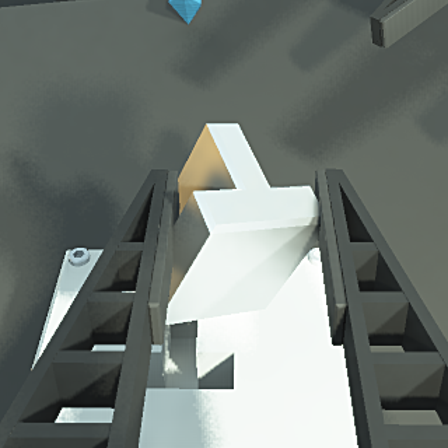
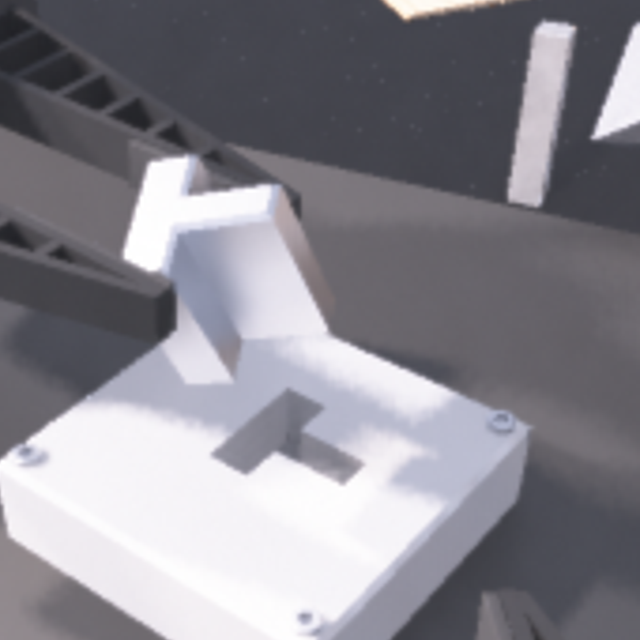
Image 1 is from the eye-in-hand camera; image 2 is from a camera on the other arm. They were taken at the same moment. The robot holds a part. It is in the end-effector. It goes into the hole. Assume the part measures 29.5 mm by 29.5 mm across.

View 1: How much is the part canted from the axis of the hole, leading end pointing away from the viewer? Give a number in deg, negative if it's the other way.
10
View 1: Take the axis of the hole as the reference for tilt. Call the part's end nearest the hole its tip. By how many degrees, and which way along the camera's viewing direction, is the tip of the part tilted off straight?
10° away from the camera
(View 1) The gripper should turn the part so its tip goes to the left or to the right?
So the tip goes to the right.
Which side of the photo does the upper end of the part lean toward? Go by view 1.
The right.
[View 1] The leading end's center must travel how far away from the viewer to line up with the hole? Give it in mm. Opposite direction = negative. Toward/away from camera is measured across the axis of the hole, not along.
6.7
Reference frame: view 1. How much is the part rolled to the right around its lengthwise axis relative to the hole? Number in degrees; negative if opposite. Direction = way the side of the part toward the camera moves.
25
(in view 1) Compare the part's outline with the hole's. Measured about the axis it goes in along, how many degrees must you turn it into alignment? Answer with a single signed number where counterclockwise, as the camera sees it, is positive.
-25 degrees
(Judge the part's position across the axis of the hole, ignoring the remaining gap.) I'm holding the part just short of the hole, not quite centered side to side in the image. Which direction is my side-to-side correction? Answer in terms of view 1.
Leftward.
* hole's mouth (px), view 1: (179, 341)
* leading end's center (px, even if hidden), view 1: (190, 266)
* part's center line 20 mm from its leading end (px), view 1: (220, 216)
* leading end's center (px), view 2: (266, 325)
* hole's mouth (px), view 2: (300, 447)
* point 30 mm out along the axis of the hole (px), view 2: (303, 342)
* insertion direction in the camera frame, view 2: [0.04, 0.71, 0.70]
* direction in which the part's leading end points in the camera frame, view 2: [0.38, 0.48, 0.79]
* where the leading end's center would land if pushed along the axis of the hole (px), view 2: (266, 447)
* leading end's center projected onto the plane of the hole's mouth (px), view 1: (196, 359)
